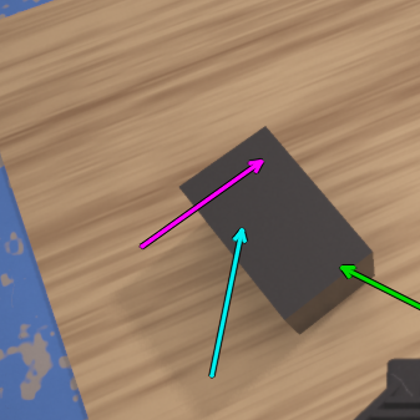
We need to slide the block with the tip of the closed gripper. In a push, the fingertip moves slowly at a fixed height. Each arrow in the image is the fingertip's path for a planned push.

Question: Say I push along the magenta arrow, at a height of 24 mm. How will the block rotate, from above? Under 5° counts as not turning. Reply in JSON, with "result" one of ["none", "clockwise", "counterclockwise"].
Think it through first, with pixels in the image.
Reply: The push goes from [142, 246] to [261, 161].
In the image, it goes mostly right.
The center of mass is at [283, 234]. Projected to the push's height, it's at [279, 227].
The push's line passes above the center of mass.
Pushing right, above the center of mass, turns it clockwise.
Answer: {"result": "clockwise"}
